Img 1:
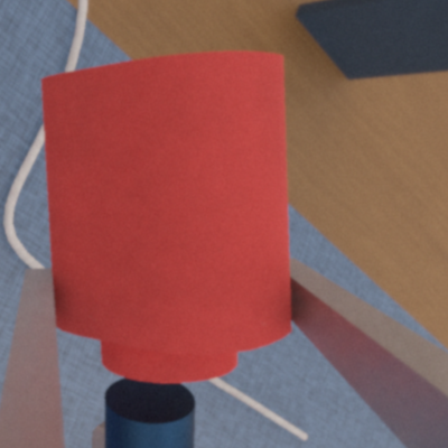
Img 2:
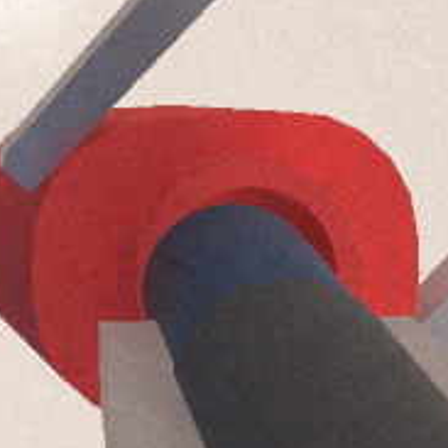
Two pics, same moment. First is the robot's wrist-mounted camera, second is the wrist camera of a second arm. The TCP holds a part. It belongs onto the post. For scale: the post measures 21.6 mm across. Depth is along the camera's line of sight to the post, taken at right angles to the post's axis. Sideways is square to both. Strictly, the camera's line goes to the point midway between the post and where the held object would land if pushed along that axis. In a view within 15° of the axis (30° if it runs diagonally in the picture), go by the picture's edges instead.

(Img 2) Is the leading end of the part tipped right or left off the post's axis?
right
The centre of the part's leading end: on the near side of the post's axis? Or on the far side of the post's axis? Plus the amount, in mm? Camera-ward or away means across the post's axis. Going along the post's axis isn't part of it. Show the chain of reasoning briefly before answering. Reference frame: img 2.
Img 2: leading end at (250, 276), post at (230, 289)
Img 1: leading end at (168, 361), post at (149, 398)
Let g be the gap along the axis, d the offset away from img 2's camera, and s the offset to the right in img 2
s ≈ 2.9 mm
In img 2 it looks 0.3 mm out along the axis: 0.31 g - 0.95 d + 0.02 s = 0.3
In img 1 it looks 8.6 mm out along the axis: 0.85 g + 0.22 d - 0.47 s = 8.6
Solving: g = 10.9 mm, d = 3.3 mm
Answer: far side, 3.3 mm
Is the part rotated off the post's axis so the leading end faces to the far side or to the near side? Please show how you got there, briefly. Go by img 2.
Leading end at (250, 276)
50 mm back along its center line: (150, 236)
If it were straight, that would be at (198, 194)
The difference has a component of 10.9 px to the far side
At about 6.0 px/mm, that's 10.9 / 6.0 = 1.8 mm
Its back end leans asin(1.8 / 50) = 2° that way, so its leading end points to the near side
Answer: near side
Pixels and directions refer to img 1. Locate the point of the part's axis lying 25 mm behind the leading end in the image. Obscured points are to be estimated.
(163, 255)
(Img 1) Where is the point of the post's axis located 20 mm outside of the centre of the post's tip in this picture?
(150, 322)
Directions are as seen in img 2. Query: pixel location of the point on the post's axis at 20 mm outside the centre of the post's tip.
(208, 249)
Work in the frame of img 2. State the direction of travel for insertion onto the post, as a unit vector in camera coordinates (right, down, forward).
[-0.05, 0.20, -0.98]
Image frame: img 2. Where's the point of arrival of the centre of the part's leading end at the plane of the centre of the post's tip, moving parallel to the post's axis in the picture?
(265, 300)
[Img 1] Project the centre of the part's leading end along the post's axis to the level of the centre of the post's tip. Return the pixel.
(167, 401)
